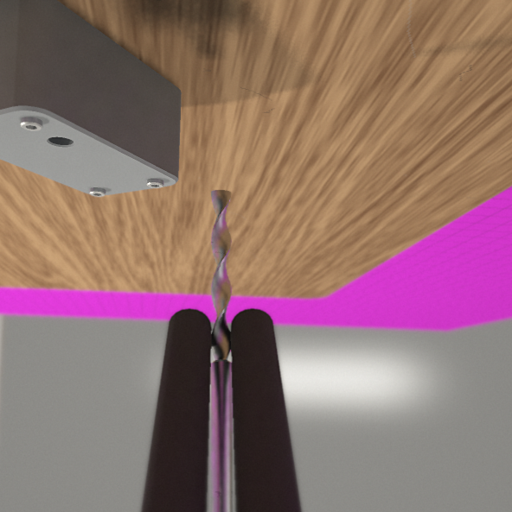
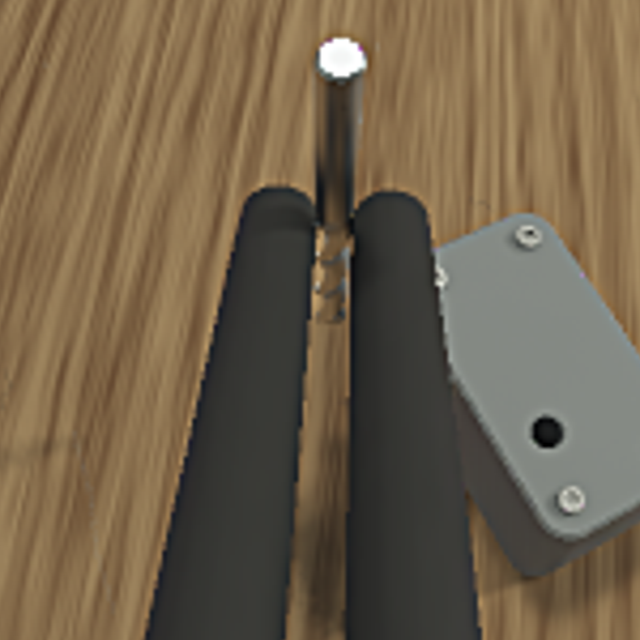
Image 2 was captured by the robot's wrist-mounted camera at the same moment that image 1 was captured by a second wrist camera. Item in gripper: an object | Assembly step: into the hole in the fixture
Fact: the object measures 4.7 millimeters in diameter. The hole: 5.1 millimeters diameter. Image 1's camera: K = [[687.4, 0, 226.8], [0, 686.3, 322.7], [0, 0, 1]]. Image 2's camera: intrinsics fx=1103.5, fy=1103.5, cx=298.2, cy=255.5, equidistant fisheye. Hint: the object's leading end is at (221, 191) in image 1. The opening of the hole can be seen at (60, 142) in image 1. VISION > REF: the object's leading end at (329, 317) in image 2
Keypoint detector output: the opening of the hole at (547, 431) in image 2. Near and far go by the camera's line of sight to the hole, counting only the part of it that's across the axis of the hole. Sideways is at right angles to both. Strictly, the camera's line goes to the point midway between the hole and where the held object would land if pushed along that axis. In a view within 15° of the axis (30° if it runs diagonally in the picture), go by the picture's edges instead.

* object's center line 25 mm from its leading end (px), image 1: (221, 296)
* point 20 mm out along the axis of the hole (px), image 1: (56, 236)
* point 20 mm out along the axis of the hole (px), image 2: (580, 376)
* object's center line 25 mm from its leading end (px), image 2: (332, 255)
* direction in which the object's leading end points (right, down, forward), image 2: [0.01, 0.37, 0.93]
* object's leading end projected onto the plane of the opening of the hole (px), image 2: (327, 333)
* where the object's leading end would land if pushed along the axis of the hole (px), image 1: (221, 169)
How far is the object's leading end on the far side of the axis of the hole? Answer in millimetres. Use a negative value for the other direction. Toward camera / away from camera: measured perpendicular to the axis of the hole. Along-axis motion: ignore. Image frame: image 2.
4.0
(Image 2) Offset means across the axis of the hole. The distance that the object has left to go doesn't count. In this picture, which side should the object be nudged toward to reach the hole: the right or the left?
It should be nudged toward the right.
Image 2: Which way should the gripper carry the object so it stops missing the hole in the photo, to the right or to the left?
It should carry it to the right.
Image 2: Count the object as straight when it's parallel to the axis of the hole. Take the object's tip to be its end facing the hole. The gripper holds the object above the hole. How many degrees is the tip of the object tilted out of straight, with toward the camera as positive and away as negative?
-8.9°
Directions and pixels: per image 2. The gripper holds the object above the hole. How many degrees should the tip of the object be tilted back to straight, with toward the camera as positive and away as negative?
+8.9°
